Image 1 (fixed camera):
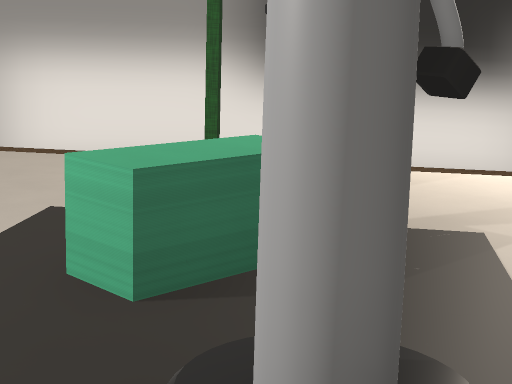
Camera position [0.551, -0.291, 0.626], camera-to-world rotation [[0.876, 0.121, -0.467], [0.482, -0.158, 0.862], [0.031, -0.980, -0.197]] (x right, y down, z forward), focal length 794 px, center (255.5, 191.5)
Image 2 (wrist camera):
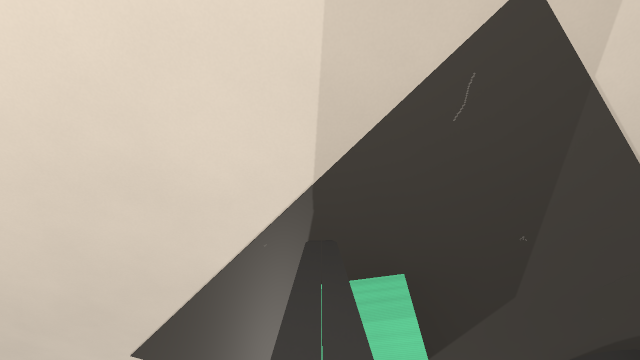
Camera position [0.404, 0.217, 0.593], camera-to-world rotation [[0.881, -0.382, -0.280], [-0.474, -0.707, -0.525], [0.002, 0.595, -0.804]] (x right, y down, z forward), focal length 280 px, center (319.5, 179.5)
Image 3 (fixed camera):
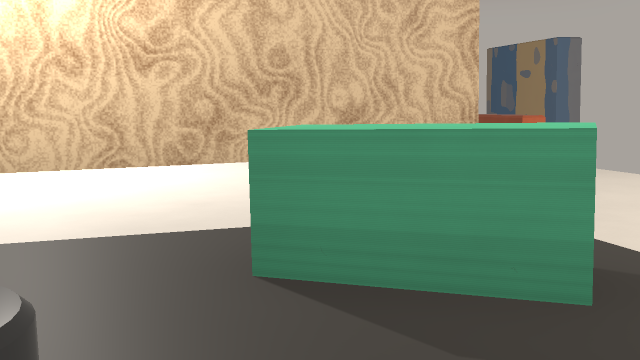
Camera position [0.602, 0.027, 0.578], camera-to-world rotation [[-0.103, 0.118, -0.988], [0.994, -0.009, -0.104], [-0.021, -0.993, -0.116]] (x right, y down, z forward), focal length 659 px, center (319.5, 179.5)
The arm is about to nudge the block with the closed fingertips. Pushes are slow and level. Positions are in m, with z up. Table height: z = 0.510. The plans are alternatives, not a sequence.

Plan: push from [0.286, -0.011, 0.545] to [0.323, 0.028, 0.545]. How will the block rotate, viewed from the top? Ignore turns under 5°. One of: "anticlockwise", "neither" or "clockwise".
anticlockwise

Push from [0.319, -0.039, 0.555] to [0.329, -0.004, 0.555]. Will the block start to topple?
No.

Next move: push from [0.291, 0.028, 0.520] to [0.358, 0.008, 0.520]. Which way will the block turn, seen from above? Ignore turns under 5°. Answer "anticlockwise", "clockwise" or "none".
anticlockwise

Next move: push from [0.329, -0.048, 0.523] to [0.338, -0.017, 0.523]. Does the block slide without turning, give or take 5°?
Yes

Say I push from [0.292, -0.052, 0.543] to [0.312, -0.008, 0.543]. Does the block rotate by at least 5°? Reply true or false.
false

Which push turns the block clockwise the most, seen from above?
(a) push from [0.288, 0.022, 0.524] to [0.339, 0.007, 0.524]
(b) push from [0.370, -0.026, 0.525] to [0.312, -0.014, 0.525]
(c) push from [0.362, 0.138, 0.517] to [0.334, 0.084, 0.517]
(b)
